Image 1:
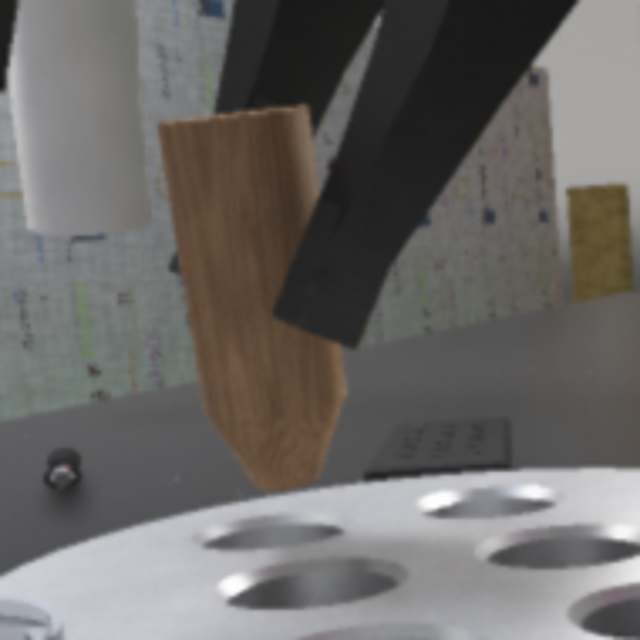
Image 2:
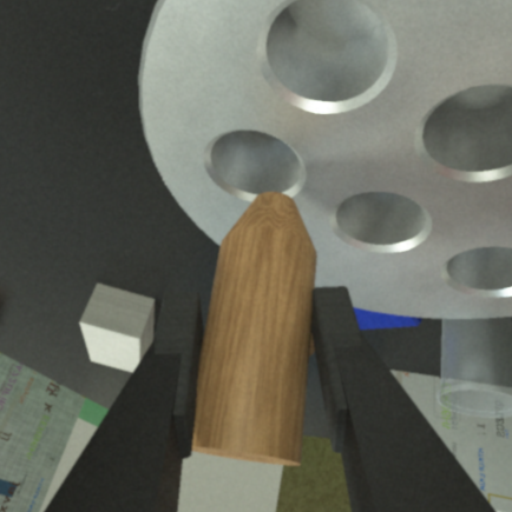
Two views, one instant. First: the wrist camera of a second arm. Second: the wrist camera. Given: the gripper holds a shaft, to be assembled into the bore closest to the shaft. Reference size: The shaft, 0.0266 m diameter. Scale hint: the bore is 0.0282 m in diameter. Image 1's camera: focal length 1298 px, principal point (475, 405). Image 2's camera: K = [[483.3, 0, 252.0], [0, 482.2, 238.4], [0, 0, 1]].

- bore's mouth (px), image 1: (273, 530)
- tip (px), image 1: (287, 479)
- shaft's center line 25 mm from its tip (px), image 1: (268, 351)
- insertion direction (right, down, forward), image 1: [0.07, 0.99, 0.12]
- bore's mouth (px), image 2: (253, 169)
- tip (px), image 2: (274, 203)
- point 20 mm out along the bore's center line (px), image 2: (239, 221)
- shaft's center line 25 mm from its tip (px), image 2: (264, 282)
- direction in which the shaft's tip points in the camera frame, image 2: [0.13, -0.88, 0.47]
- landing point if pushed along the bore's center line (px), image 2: (281, 175)
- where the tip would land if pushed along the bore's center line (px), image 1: (292, 537)
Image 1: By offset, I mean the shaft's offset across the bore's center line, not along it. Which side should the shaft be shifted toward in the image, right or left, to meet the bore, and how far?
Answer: Left, 3.6 mm
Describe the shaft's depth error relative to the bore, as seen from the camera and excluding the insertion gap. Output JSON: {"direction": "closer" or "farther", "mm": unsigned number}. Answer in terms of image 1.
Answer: {"direction": "closer", "mm": 7.8}
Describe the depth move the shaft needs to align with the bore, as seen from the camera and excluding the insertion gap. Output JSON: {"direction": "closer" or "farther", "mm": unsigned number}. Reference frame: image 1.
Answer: {"direction": "farther", "mm": 7.8}
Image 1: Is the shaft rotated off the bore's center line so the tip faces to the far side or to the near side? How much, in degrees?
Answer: far side, 7°
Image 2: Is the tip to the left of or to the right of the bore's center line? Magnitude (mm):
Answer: right, 8.6 mm
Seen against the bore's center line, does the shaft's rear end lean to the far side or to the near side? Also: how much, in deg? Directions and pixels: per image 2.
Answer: far side, 5°
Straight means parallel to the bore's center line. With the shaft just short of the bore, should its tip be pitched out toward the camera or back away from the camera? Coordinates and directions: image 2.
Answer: Back away from the camera
